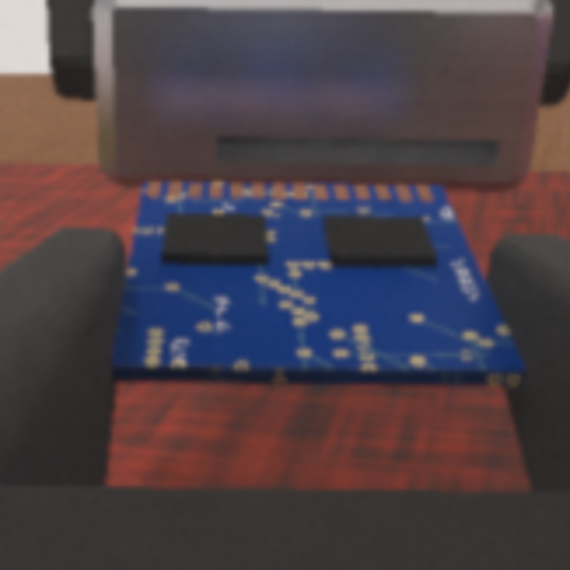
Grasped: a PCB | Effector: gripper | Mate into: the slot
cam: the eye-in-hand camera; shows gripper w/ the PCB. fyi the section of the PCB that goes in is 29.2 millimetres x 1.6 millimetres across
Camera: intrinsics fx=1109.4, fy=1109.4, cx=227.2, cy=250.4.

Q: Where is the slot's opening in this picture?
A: (357, 151)
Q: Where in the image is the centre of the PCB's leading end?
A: (292, 190)
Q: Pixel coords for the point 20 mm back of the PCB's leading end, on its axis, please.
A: (305, 284)
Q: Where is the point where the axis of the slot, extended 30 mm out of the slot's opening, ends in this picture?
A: (396, 278)
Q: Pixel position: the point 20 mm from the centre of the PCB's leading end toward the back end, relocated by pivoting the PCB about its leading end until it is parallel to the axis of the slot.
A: (305, 284)
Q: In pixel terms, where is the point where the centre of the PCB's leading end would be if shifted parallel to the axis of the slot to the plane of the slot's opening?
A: (286, 149)
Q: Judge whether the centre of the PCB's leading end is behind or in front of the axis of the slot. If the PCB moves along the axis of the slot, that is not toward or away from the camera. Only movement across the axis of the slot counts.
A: In front
